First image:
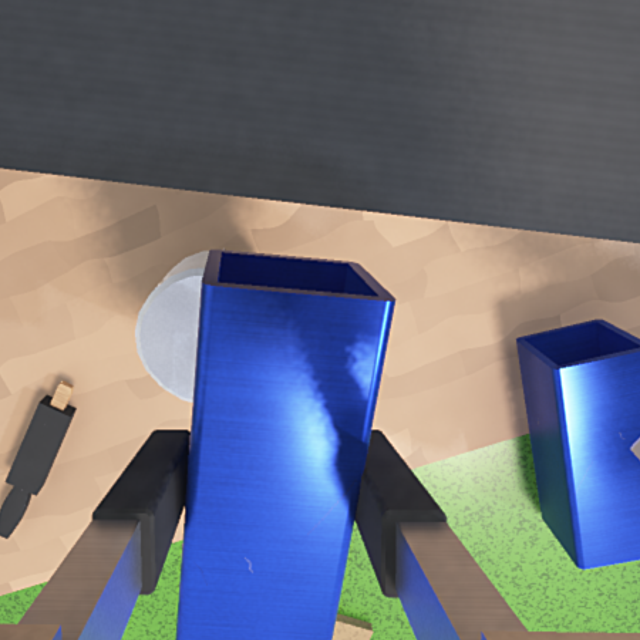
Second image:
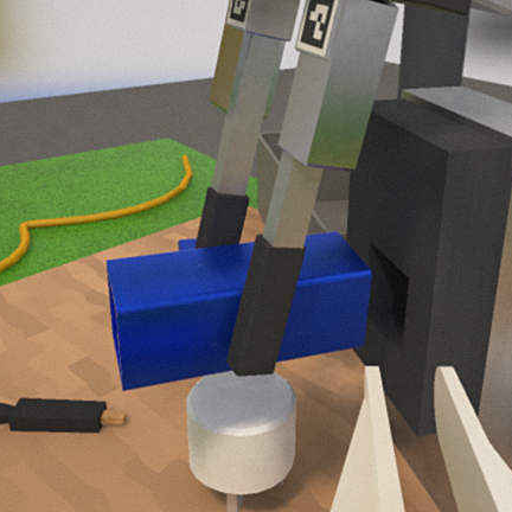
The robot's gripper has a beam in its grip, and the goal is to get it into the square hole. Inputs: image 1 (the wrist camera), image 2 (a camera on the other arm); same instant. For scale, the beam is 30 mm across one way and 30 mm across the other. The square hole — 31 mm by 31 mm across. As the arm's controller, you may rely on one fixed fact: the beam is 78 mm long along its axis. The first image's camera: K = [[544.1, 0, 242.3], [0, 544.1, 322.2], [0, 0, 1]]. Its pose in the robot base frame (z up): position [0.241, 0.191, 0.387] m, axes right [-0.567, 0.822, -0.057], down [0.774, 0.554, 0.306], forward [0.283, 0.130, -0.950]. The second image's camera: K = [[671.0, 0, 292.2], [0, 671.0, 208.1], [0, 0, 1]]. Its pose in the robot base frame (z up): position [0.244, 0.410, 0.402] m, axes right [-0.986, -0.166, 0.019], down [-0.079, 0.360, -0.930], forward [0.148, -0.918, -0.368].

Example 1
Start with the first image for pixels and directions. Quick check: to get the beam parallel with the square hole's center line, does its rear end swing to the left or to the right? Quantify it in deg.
Left, 0.9°

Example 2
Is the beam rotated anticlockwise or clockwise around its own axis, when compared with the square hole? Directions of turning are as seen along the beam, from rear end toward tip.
Clockwise

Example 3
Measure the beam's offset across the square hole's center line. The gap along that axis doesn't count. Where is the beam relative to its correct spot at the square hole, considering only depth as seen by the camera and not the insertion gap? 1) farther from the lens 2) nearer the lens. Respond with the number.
2

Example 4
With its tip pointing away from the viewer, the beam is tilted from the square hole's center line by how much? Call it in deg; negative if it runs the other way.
0.2

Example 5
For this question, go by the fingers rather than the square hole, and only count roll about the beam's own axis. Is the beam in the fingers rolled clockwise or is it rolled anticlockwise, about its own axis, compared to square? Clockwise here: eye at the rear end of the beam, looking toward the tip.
Clockwise

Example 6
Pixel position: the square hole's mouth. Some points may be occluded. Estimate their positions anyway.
(276, 168)

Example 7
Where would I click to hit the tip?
(291, 271)

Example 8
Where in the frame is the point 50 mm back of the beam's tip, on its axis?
(261, 511)

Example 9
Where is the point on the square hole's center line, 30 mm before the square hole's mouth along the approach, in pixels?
(257, 324)

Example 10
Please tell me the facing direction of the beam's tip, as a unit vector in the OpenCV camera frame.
[0.09, -0.95, -0.31]

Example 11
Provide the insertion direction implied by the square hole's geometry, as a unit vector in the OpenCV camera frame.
[0.11, -0.94, -0.31]

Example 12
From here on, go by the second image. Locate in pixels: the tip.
(348, 287)

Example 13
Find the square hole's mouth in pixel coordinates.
(385, 297)

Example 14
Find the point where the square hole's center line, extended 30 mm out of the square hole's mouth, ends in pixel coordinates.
(306, 309)

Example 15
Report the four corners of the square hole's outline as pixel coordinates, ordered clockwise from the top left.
(369, 241), (409, 278), (401, 357), (364, 313)

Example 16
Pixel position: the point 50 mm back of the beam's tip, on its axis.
(204, 309)

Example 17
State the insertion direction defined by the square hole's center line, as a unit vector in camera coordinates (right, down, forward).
[0.95, -0.10, 0.31]

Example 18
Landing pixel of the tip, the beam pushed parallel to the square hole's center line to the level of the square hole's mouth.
(392, 280)

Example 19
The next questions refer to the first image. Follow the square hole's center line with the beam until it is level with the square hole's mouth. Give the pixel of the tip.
(304, 173)
